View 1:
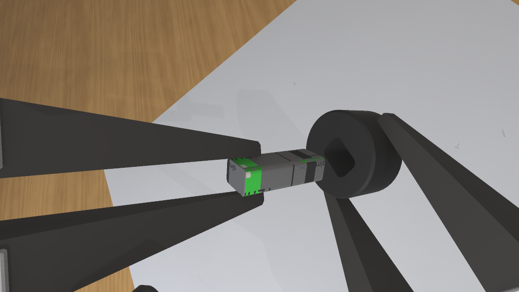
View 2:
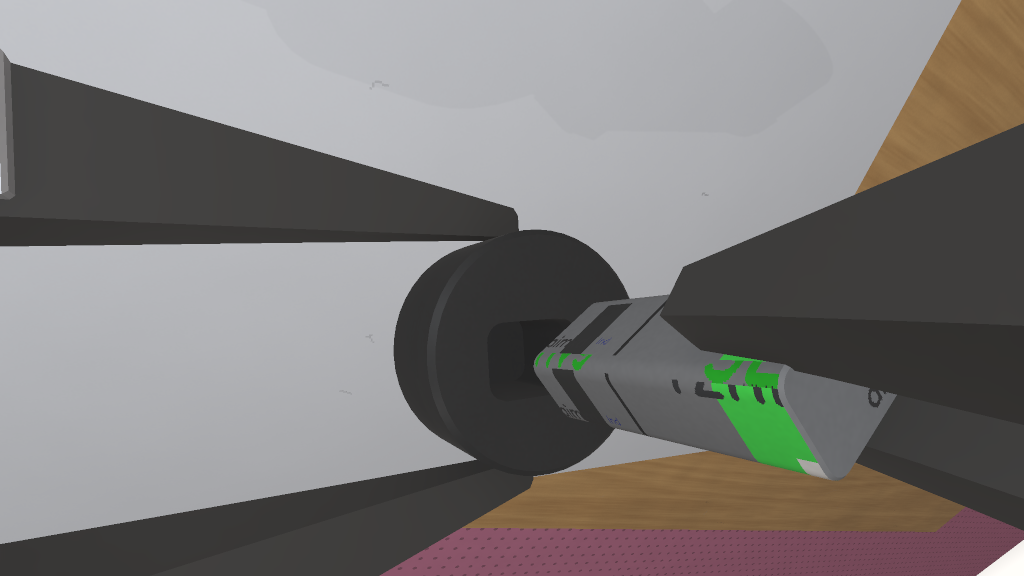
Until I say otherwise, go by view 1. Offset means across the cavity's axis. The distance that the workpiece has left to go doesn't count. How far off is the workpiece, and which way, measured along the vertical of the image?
2 mm toward the bottom
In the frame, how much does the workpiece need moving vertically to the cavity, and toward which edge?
2 mm, toward the top edge
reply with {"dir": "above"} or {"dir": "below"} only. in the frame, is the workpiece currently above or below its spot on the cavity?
{"dir": "below"}
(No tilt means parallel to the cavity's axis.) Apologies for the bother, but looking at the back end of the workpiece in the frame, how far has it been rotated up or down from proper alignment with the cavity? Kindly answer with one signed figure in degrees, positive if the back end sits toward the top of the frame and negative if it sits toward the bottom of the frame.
-2°
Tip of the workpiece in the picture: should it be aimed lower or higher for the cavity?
lower
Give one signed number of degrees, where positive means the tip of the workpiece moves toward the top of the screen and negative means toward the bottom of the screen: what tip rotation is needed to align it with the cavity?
-2
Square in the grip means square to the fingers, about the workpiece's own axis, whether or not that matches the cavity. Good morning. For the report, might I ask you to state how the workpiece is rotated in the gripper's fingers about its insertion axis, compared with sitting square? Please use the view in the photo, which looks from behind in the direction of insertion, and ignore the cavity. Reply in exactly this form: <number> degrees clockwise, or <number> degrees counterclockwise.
19 degrees clockwise
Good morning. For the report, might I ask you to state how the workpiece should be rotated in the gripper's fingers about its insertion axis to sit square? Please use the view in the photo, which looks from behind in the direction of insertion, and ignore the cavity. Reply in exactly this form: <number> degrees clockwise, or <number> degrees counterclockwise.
19 degrees counterclockwise
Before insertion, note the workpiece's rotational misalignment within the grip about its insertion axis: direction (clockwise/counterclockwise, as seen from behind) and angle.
Clockwise, 19°
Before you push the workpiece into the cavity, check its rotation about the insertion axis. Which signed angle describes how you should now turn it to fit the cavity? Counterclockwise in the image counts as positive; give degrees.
-34°
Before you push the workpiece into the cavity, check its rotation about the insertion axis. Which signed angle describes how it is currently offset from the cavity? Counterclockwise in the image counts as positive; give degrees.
+34°
